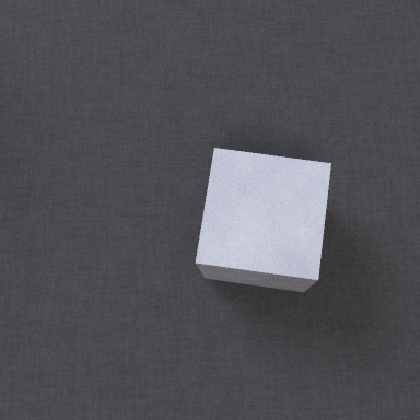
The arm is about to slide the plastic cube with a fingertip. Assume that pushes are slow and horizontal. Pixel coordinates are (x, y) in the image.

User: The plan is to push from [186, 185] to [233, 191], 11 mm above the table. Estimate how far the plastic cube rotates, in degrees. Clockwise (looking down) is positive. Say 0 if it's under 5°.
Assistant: 12
